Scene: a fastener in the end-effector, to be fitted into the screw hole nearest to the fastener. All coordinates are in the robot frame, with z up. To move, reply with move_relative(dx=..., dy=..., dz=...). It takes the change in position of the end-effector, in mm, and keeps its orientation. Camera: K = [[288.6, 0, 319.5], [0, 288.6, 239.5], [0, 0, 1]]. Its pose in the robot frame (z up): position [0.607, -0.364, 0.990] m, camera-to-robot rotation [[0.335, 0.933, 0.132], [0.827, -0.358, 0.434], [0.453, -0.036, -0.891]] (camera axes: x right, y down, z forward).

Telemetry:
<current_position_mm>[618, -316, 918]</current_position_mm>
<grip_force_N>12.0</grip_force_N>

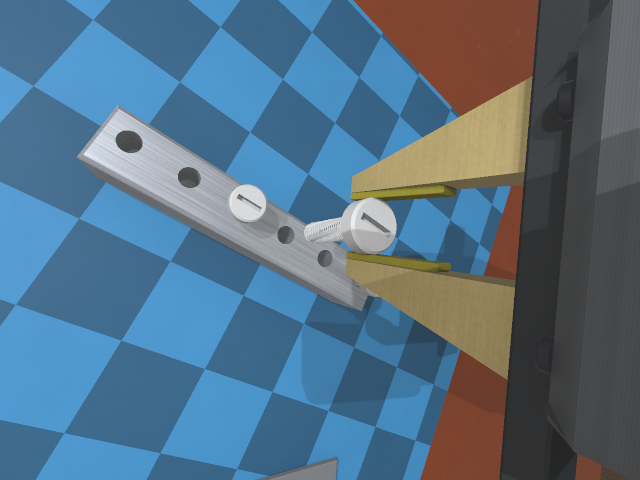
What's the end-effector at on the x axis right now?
618 mm

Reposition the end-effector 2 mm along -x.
move_relative(dx=-2, dy=0, dz=0)

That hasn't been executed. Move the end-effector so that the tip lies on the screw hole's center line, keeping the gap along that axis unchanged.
move_relative(dx=-1, dy=0, dz=0)
